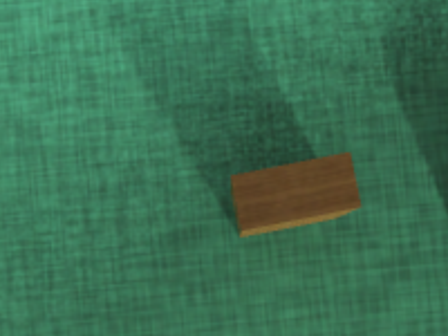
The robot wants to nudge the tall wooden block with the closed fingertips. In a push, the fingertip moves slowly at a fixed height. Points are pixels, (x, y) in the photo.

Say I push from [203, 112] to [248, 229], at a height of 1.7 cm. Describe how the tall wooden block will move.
It slides, and turns counterclockwise by about 40° (seen from above).
